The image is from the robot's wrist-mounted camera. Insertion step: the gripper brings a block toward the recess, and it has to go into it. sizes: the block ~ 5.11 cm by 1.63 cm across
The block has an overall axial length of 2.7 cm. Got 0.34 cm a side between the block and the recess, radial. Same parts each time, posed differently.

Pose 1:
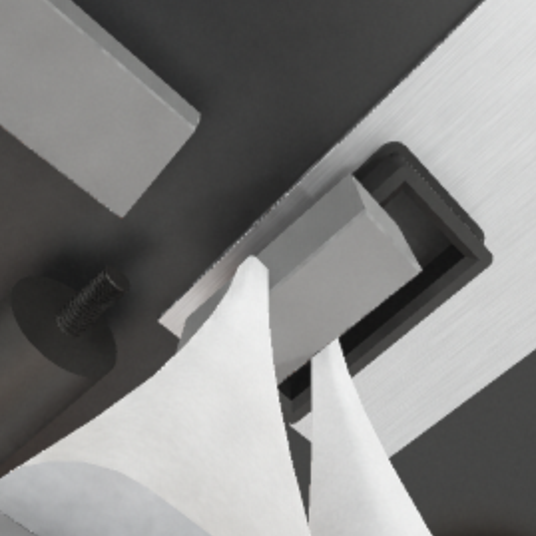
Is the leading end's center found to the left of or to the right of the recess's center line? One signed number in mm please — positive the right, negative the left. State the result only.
-11.3
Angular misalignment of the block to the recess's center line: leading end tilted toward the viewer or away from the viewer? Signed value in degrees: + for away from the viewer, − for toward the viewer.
2
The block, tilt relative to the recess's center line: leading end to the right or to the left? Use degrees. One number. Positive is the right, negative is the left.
1
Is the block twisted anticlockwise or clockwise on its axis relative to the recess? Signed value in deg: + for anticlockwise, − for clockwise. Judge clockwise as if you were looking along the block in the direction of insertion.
-2
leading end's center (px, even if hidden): (288, 272)

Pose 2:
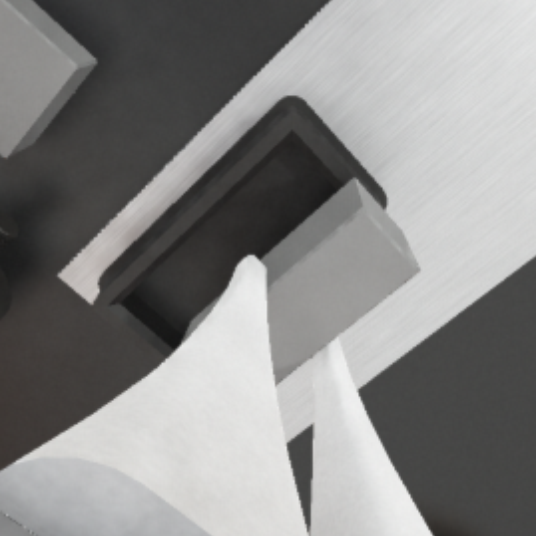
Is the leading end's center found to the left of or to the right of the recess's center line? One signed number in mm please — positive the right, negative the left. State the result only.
13.7
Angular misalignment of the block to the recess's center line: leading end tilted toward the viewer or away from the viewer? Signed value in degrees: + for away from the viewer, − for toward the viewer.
3
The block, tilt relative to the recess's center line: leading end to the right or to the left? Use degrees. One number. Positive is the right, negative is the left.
3
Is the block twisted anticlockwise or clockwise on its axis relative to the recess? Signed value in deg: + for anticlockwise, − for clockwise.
0
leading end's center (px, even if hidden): (293, 276)

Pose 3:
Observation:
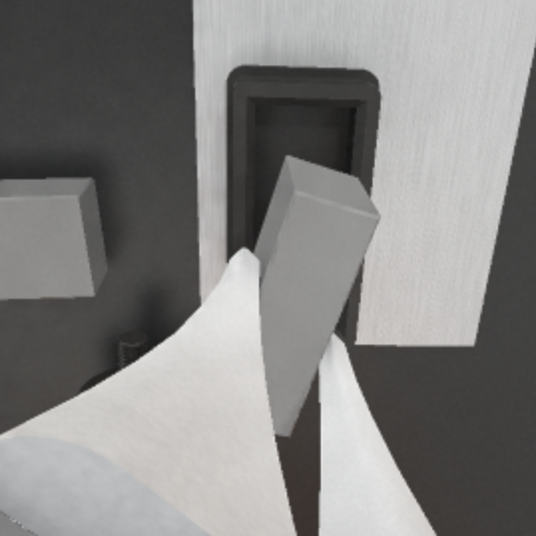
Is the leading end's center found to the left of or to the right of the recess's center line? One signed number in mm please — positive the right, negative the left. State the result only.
-5.2
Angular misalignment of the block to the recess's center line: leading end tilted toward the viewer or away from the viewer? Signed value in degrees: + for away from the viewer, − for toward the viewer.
1
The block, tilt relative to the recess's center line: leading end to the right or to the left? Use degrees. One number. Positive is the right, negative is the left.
-1
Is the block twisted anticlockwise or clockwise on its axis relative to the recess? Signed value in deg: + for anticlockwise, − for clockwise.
-16
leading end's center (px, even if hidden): (284, 270)

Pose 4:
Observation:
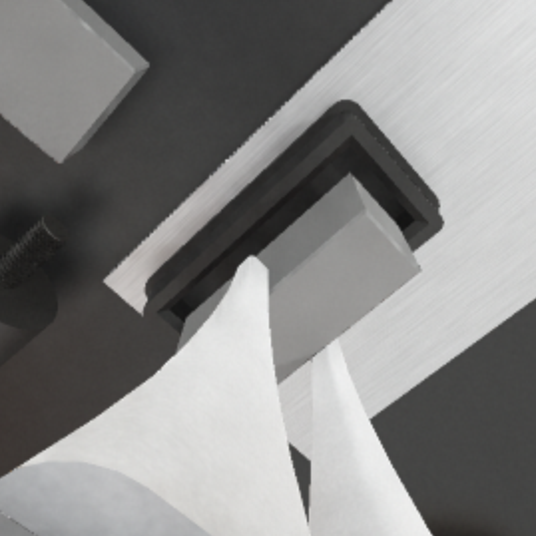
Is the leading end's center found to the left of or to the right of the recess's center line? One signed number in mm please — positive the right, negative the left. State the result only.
0.0
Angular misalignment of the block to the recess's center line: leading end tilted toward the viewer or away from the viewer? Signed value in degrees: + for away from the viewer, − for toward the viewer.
0
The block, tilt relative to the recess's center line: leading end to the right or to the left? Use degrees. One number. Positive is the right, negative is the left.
0
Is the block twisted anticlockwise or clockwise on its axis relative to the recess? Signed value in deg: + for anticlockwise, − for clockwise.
0
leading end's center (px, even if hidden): (288, 272)

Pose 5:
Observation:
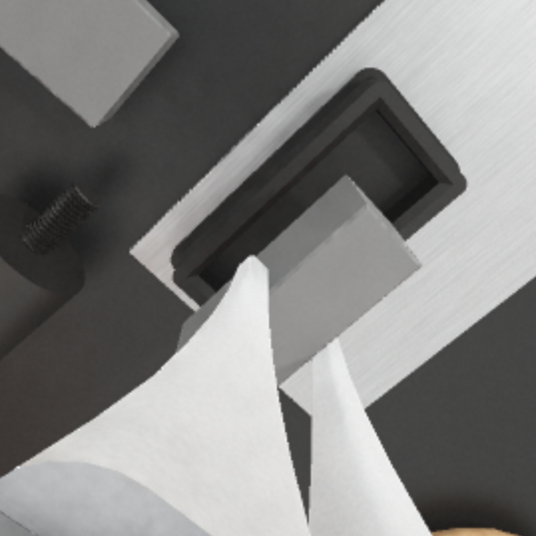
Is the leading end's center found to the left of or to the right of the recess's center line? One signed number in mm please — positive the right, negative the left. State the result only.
-8.9
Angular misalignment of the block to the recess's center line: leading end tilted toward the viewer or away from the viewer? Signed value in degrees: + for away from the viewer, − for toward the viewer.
1
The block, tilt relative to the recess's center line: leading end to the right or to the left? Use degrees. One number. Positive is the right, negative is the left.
-1
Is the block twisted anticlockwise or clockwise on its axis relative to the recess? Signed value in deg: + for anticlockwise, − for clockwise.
0
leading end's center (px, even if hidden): (285, 275)

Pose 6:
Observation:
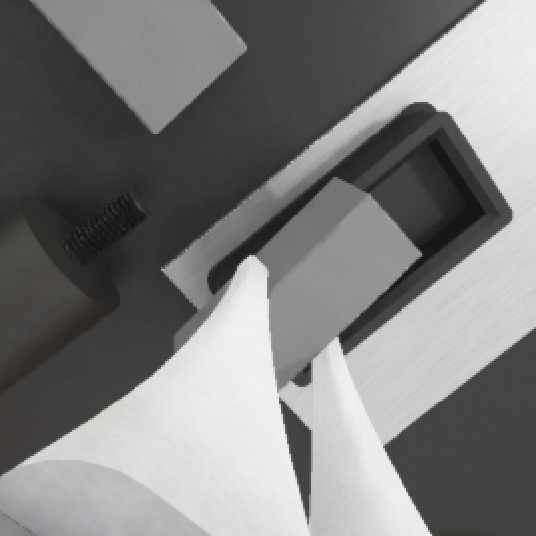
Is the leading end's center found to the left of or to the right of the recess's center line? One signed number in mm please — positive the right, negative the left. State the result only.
-22.4
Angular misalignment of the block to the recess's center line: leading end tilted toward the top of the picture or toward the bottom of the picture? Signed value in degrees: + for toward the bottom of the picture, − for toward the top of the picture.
0
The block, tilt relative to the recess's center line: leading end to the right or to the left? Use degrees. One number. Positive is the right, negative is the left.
0
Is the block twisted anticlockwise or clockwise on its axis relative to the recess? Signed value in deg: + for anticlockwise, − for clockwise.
5
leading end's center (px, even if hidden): (277, 280)

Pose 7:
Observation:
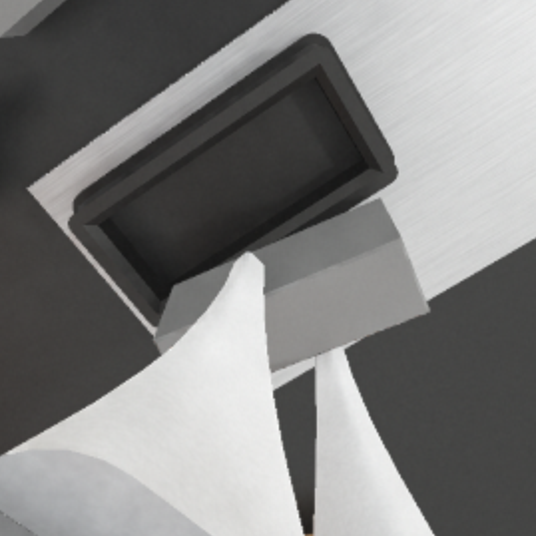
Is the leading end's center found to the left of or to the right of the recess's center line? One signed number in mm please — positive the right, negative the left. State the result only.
11.1
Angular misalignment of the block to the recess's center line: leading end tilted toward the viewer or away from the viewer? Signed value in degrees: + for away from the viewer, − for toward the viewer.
0
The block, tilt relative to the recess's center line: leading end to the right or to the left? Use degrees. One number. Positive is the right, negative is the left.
3
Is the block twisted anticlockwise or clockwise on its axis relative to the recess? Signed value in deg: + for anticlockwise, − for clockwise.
-9
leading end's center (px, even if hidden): (288, 272)

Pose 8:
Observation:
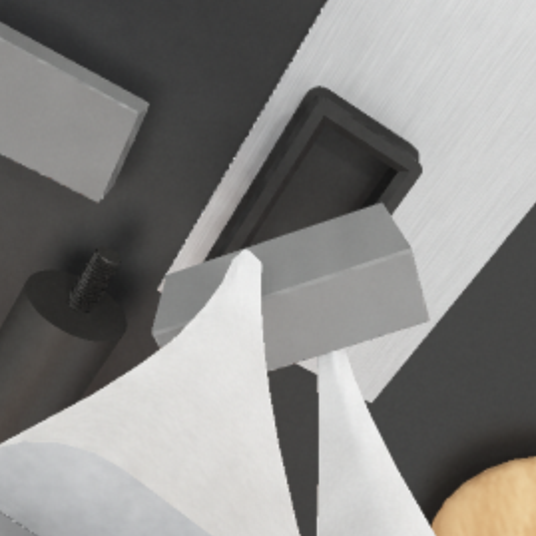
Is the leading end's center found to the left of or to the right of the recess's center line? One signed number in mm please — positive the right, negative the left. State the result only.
-5.5
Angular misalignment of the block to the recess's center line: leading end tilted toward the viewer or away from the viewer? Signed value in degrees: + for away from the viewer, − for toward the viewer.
-2
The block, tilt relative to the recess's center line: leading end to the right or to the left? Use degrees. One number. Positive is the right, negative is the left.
-2
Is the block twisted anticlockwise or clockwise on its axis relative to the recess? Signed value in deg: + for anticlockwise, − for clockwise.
-40
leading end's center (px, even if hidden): (283, 269)
